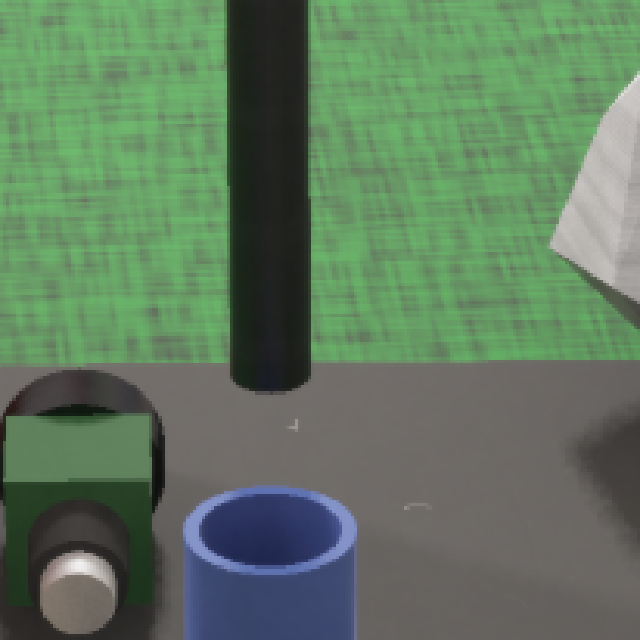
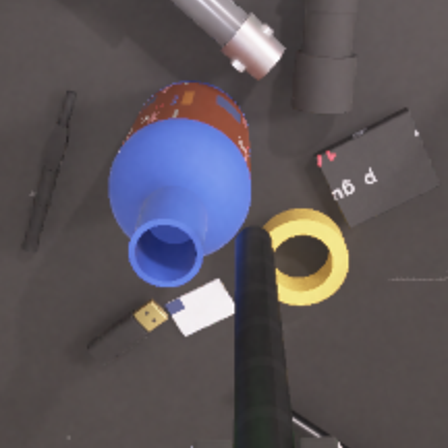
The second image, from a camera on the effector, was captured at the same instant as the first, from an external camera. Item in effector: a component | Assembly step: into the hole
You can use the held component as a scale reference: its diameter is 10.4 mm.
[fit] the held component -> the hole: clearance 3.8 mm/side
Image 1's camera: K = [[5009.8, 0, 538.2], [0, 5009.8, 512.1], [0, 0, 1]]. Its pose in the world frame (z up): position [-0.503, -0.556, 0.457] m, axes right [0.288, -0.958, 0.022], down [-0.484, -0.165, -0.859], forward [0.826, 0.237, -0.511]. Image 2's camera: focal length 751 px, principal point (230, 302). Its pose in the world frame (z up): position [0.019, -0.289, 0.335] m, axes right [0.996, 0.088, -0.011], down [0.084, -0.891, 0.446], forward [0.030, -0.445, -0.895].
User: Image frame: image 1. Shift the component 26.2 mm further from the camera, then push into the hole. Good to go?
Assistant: Not yet. That move goes the wrong way. Move the component 26.2 mm nearer to the camera. Then guide it straight in.

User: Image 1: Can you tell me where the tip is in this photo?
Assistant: (270, 374)

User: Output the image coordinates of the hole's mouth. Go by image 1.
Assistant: (270, 529)

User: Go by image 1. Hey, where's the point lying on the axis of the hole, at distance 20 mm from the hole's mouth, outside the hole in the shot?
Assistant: (269, 390)

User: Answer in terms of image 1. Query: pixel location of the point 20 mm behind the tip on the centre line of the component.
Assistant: (269, 236)

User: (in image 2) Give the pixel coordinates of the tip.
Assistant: (253, 243)

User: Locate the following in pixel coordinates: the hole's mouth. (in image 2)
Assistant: (165, 253)

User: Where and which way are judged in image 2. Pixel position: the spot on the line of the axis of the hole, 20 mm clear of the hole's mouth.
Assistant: (159, 282)

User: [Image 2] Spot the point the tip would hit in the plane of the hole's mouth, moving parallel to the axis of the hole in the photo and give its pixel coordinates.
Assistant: (253, 233)

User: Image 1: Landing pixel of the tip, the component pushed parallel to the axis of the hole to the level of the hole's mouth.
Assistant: (270, 426)

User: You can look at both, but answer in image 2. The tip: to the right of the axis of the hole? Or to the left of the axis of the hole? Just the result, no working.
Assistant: Right

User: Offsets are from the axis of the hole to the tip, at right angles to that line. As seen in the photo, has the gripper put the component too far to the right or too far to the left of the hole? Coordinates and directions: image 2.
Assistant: It has put it too far to the right.
